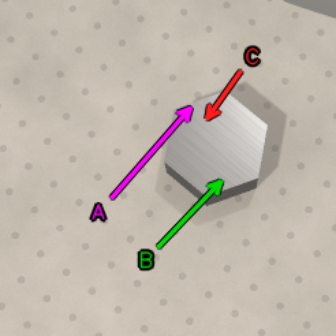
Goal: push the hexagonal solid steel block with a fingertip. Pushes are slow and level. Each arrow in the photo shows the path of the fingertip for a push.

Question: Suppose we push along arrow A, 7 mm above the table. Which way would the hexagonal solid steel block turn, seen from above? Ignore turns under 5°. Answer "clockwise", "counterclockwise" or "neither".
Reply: clockwise
